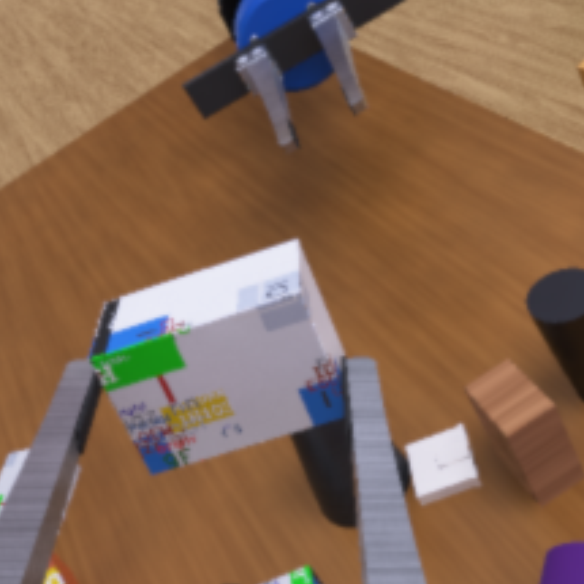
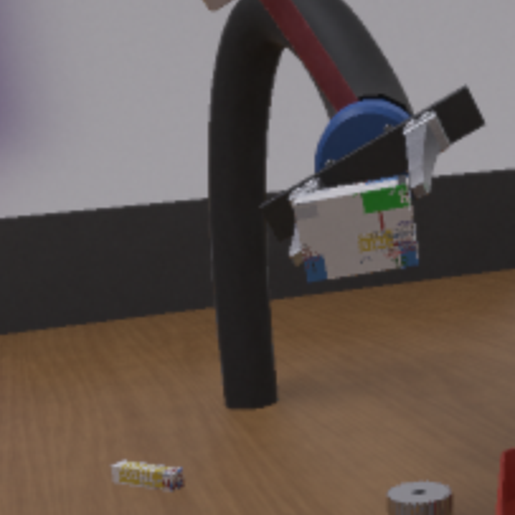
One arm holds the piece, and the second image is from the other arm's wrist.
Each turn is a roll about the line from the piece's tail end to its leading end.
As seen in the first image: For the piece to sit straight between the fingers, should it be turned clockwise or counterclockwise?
clockwise
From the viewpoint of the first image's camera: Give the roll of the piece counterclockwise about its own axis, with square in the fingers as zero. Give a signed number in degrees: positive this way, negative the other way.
20
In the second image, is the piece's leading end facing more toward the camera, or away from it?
toward
